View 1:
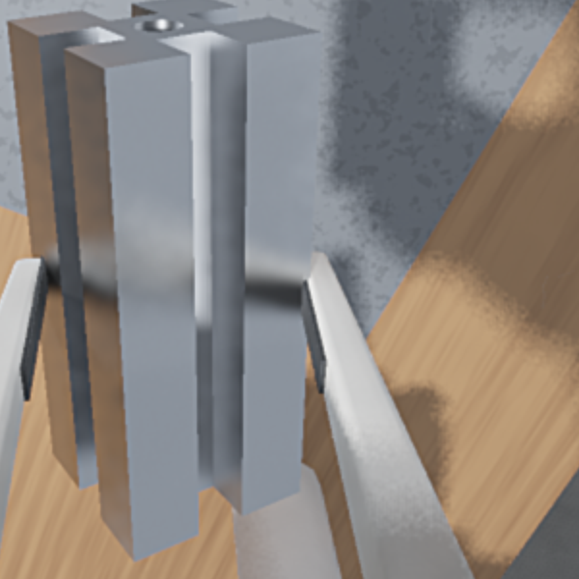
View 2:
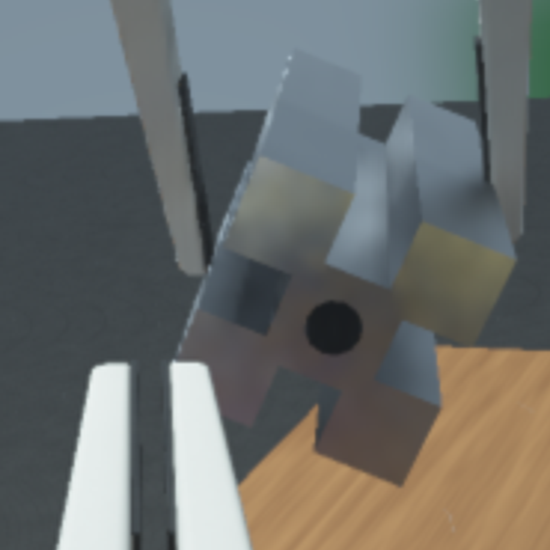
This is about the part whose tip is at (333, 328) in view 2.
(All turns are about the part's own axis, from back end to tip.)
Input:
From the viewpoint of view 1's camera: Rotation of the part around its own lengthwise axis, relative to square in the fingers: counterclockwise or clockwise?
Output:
Counterclockwise
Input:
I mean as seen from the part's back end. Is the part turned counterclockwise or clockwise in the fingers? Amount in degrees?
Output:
Counterclockwise, 29 degrees
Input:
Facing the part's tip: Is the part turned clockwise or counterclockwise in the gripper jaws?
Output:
Clockwise
